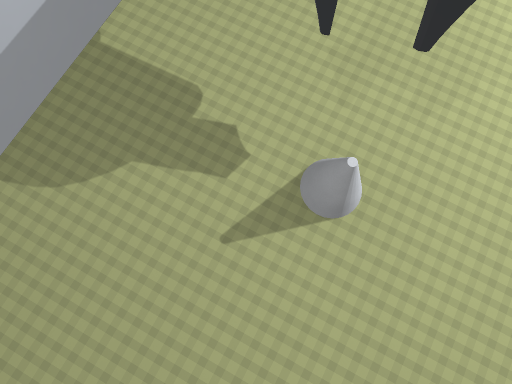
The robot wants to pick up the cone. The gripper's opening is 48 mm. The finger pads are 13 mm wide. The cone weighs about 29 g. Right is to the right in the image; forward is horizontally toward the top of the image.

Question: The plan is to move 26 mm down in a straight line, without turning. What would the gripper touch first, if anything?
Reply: Nothing
